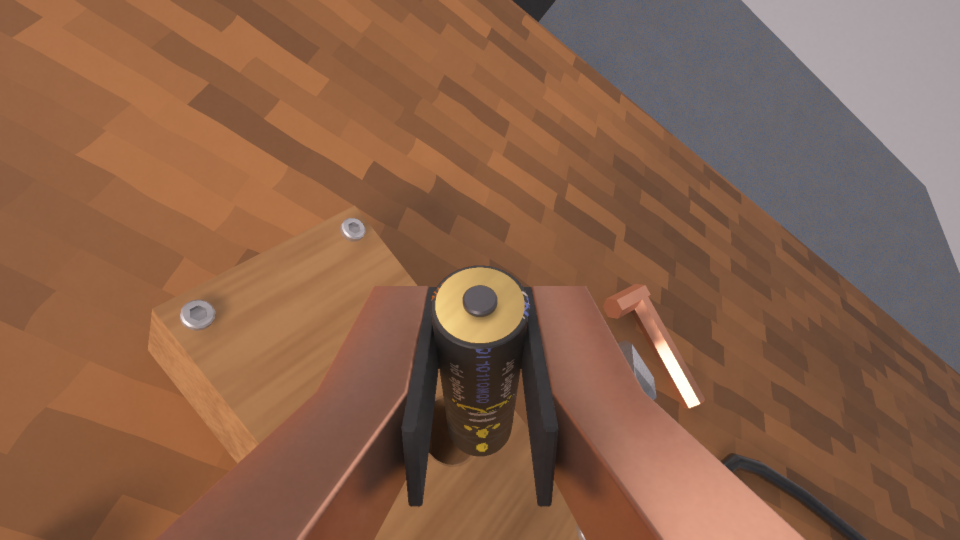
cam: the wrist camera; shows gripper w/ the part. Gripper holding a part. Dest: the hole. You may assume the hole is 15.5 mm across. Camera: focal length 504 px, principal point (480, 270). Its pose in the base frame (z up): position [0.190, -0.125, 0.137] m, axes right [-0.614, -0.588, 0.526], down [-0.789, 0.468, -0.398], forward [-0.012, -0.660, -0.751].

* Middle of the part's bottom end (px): (479, 424)
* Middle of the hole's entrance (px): (451, 429)
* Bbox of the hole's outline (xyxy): [422, 396, 479, 464]
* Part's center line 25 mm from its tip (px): (479, 377)
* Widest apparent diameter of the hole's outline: 68 px
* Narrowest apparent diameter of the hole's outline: 56 px
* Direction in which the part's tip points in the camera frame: [0.00, 0.60, 0.80]
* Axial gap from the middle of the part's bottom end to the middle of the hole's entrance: 10 mm
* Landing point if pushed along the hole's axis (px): (457, 431)
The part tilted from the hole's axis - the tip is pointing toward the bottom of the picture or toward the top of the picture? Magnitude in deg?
Down, 19°
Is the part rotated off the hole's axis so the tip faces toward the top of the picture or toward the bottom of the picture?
Down
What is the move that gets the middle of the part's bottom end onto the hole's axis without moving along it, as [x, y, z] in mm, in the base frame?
[1.3, 0.9, 0.0]
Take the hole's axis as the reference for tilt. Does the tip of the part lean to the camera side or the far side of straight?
It leans to the far side, by 27°.
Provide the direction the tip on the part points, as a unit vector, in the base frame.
[-0.48, -0.25, -0.84]
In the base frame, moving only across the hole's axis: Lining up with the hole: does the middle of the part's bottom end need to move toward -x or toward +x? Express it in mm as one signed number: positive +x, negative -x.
1
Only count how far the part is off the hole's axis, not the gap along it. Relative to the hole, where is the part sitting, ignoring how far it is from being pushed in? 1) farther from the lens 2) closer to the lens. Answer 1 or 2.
1
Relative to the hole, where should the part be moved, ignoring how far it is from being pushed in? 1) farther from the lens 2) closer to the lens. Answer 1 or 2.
2
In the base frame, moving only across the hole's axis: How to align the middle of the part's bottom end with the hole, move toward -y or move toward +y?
+y
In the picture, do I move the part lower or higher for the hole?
Move it higher in the picture.
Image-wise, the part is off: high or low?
Low
